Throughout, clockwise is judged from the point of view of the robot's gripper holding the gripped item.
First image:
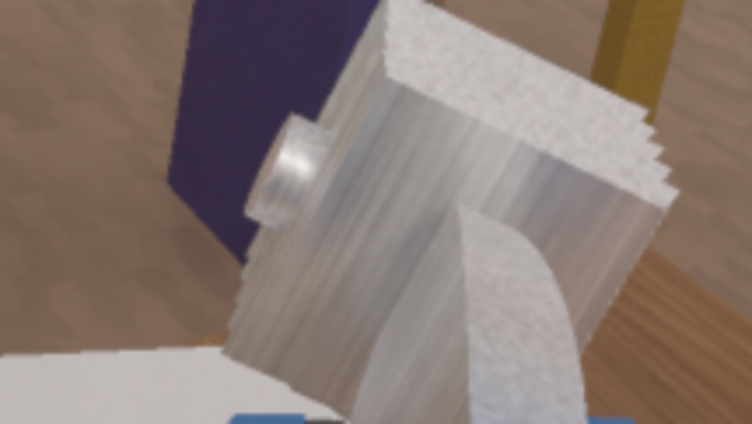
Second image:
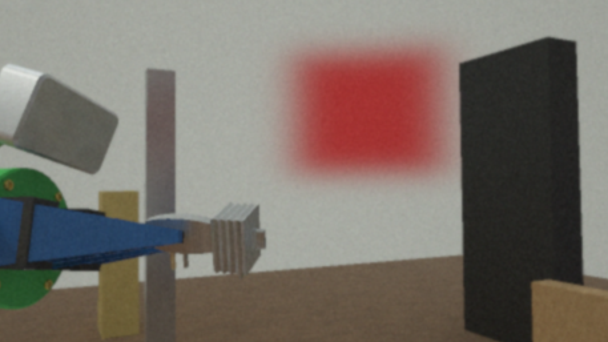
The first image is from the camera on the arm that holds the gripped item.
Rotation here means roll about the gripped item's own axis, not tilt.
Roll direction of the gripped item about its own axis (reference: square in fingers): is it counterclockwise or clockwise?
clockwise
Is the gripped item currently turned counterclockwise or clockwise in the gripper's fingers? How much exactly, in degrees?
26° clockwise
